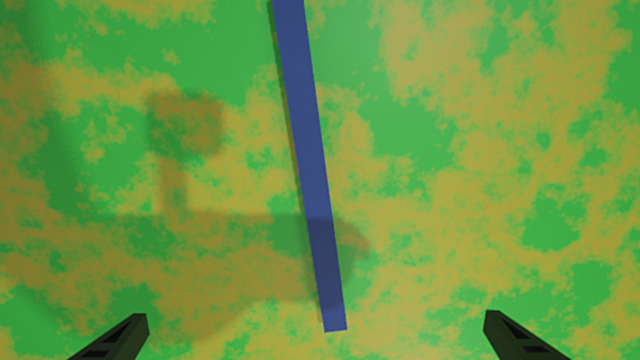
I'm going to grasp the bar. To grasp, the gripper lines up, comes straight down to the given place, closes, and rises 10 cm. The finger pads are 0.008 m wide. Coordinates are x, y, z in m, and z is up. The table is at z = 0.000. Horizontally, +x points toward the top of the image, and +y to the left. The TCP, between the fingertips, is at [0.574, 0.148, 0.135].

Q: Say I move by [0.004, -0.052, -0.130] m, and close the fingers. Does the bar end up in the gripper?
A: No

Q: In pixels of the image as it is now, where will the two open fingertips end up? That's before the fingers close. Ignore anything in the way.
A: [316, 180] and [476, 179]

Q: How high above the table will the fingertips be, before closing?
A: 0.005 m

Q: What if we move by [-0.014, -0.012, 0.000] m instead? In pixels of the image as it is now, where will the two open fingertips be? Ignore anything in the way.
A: [191, 359] and [514, 355]

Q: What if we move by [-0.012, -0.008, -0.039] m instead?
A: [212, 283] and [458, 281]

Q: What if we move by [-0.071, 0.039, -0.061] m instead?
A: [144, 356] and [342, 354]
